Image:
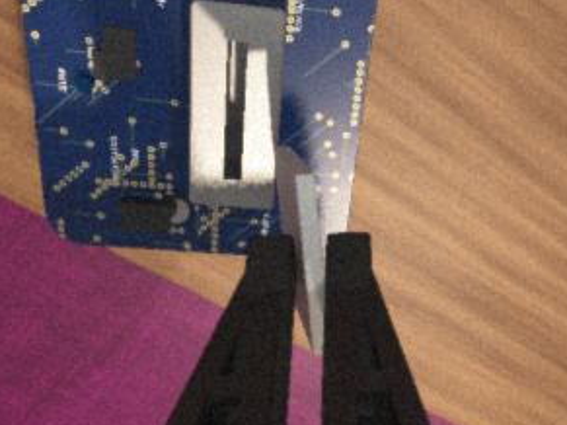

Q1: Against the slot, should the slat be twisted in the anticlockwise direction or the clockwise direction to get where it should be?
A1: clockwise

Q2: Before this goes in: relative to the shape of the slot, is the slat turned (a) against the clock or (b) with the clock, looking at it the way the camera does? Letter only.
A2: a

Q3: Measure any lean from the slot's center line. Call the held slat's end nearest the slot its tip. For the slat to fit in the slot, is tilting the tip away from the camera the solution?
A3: No

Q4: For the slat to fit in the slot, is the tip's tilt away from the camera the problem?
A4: Yes

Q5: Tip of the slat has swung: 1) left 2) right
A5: 1

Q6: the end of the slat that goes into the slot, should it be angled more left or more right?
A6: right

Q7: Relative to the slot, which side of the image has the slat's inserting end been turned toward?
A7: Left

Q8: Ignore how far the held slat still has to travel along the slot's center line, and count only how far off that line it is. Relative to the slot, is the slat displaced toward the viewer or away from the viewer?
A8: Away from the viewer

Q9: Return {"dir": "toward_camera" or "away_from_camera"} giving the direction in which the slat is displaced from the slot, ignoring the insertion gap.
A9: {"dir": "away_from_camera"}

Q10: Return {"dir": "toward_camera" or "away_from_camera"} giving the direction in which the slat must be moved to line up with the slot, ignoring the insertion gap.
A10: {"dir": "toward_camera"}

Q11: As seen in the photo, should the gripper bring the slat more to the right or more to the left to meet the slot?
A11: It should bring it more to the left.

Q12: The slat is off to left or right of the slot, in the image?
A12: Right

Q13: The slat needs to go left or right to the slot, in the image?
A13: Left
